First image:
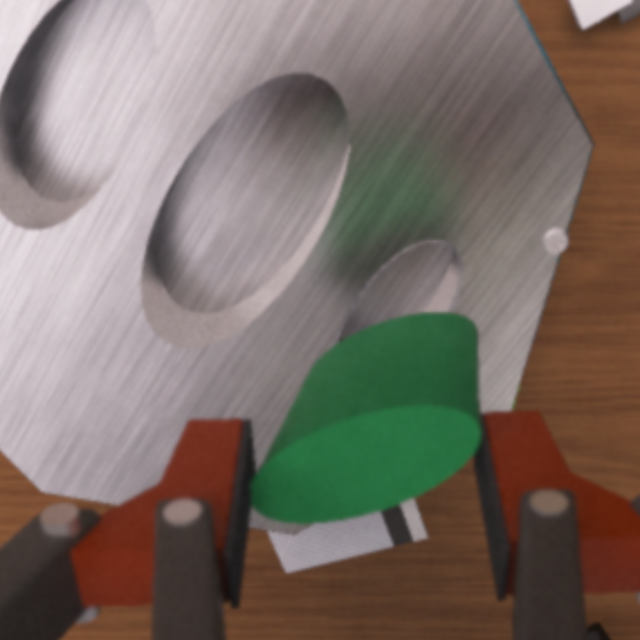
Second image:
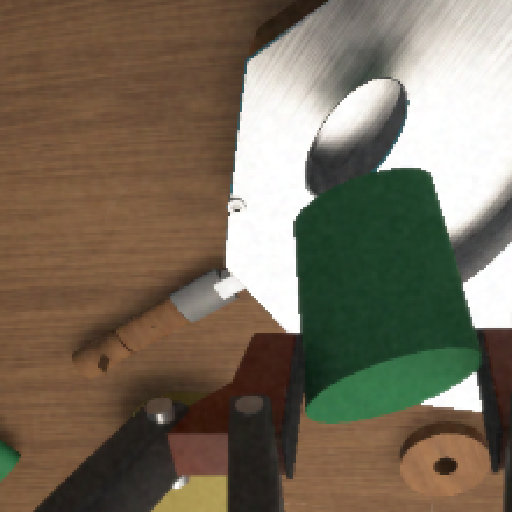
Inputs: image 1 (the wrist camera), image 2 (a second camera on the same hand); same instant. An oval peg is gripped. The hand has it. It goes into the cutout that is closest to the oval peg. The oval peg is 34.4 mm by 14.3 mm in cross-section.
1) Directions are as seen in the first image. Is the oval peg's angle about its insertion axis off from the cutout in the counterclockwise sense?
No.

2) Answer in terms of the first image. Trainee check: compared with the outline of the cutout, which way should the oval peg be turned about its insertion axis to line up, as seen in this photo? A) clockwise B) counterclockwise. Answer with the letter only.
B

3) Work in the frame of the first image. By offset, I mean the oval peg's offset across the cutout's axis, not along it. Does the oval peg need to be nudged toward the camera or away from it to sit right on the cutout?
Away from it

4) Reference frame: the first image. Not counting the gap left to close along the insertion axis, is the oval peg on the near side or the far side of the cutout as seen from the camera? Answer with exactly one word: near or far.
near

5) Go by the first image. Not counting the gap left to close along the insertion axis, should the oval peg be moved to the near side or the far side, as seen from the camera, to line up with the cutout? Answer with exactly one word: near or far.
far

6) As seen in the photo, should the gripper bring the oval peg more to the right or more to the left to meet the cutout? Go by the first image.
It should bring it more to the right.

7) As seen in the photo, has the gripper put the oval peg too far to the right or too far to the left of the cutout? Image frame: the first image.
It has put it too far to the left.

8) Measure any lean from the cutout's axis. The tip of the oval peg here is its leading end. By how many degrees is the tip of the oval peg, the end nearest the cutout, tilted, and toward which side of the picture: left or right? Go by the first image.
4° to the right

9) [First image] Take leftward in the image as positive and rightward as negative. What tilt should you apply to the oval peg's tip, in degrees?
4°

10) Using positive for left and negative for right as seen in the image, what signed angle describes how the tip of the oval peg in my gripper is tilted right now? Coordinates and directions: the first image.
-4°

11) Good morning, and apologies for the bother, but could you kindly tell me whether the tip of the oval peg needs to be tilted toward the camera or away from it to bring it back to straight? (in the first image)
Toward

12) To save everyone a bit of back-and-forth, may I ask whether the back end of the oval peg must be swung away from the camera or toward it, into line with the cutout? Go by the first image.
Away

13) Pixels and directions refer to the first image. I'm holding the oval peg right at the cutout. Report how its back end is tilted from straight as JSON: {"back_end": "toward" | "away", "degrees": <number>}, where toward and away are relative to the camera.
{"back_end": "toward", "degrees": 10}

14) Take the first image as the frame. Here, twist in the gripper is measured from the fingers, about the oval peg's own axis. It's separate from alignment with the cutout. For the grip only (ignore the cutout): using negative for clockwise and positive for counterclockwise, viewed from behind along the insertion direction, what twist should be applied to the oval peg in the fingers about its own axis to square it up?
-20°

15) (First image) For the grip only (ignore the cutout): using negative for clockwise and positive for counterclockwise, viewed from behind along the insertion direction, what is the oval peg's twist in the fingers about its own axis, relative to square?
20°

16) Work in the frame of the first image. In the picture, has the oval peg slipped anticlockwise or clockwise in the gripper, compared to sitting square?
anticlockwise
